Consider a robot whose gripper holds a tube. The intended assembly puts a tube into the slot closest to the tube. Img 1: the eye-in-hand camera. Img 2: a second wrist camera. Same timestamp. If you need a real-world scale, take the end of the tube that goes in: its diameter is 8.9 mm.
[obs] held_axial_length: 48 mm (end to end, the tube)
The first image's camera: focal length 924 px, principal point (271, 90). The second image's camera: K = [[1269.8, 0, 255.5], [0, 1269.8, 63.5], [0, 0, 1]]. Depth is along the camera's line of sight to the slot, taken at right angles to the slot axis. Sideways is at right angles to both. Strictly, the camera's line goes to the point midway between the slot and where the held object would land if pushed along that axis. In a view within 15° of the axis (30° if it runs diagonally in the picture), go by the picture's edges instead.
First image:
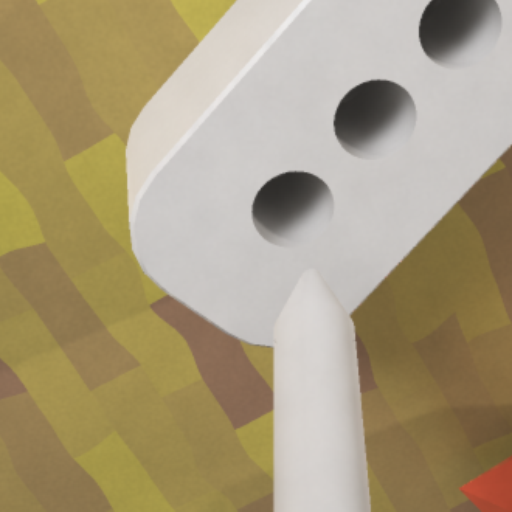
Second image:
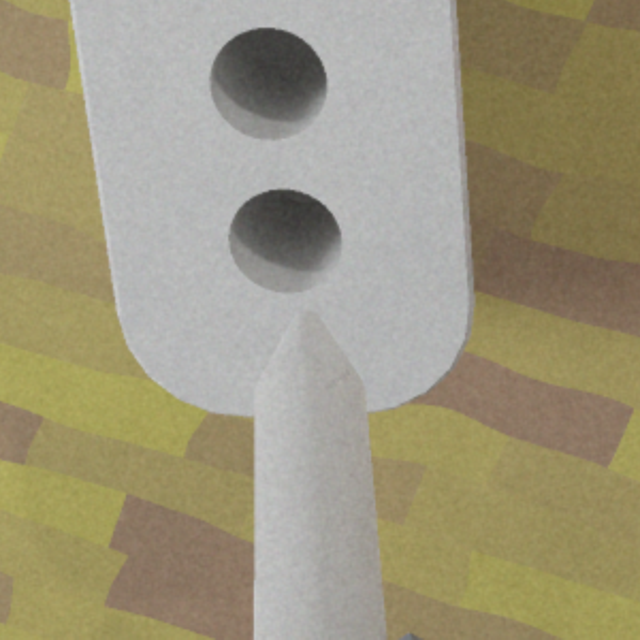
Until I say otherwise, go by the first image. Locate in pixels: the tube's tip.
(311, 275)

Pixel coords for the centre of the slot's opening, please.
(293, 209)

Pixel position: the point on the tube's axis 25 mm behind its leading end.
(320, 472)

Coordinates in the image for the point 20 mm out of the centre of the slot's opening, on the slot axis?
(328, 291)

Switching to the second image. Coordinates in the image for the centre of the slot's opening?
(285, 241)

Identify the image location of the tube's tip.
(306, 319)

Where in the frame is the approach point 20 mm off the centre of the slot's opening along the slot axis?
(258, 352)

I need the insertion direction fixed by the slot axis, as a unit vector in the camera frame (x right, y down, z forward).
[0.12, -0.30, 0.95]

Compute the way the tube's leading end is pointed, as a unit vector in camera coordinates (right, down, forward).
[0.00, -0.59, 0.81]

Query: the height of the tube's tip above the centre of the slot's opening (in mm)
10.2 mm

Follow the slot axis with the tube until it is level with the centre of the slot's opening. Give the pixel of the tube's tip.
(316, 265)

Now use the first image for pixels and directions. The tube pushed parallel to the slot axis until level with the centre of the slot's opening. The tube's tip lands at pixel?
(295, 235)

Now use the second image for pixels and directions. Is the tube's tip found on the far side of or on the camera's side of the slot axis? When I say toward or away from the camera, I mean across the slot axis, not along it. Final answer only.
Far side

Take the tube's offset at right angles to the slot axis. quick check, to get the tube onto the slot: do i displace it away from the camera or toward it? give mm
toward the camera, 1.7 mm

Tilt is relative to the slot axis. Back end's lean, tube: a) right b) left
a

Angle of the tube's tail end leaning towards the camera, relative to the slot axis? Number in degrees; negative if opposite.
-17.3

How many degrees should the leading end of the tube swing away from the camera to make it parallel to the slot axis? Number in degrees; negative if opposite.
17.3
